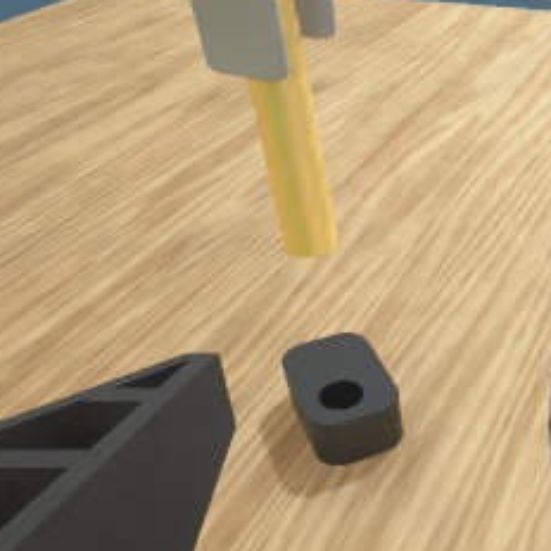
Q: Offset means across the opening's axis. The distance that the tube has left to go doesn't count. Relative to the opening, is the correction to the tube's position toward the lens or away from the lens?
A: Away from the lens
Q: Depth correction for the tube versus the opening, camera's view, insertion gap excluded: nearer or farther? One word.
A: farther
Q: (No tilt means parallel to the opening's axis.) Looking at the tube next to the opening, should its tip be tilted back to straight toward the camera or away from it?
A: Its tip should be tilted back away from the camera.
